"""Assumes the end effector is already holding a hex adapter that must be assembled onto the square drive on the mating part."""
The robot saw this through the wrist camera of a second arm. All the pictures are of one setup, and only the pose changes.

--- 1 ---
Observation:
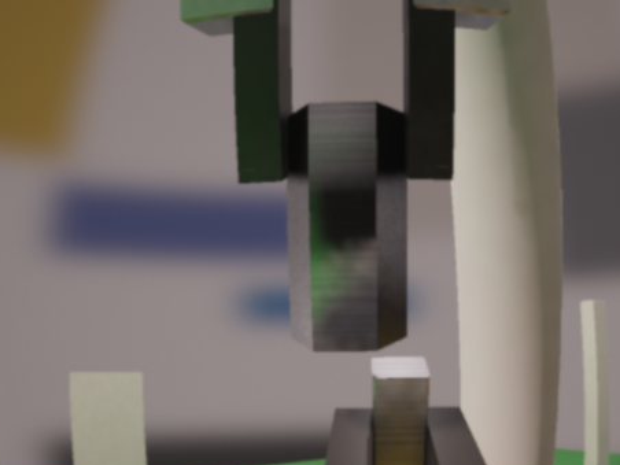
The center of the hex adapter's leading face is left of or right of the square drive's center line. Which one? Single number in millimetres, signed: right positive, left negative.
-11.5

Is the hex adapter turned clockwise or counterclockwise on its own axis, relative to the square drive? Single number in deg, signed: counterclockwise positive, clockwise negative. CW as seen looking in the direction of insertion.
-1

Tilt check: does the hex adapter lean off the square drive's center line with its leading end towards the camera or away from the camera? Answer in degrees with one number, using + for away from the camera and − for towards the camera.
-4

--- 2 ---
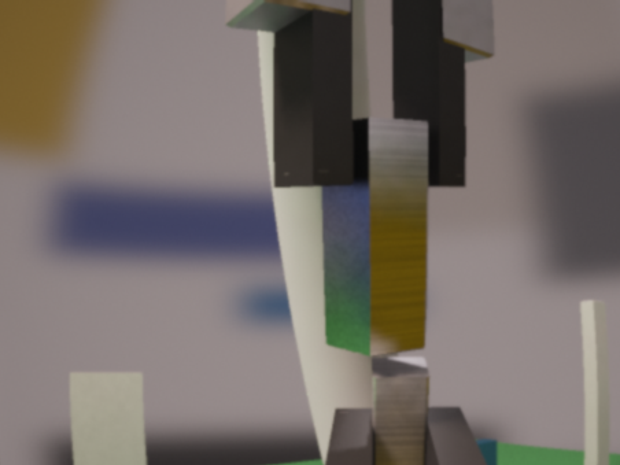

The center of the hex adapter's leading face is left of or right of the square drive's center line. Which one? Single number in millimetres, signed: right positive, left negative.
-5.1

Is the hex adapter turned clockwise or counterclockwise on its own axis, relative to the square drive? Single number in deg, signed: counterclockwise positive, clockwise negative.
22

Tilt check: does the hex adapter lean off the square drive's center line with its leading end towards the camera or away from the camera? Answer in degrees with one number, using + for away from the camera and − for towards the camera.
0

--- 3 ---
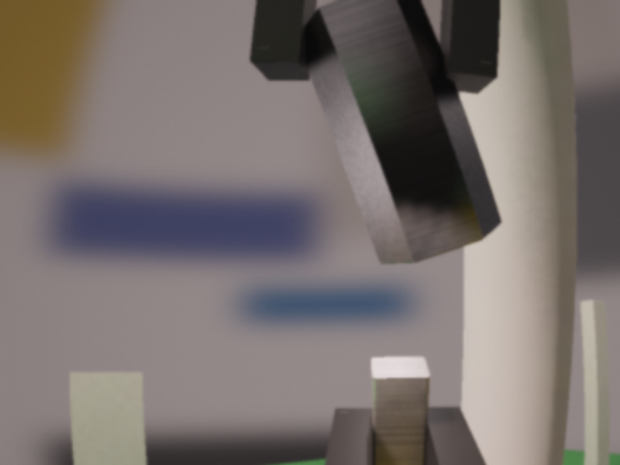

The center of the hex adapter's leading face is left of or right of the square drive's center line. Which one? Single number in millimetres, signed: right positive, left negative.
8.5

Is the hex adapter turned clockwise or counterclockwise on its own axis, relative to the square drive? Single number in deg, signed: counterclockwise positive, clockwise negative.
-2

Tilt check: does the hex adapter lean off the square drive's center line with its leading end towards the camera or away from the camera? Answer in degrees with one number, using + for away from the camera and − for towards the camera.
2

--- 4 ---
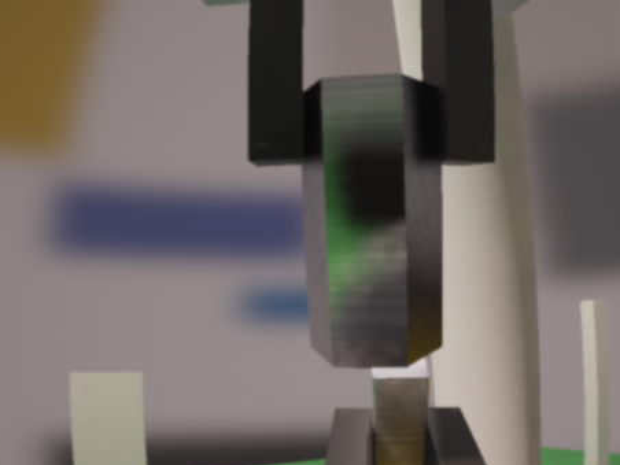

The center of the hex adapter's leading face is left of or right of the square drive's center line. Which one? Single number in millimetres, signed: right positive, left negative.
-5.0

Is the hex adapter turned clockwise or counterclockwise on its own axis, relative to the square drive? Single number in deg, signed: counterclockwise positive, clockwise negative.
-6

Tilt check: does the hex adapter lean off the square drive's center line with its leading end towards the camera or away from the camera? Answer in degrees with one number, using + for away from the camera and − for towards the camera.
-1
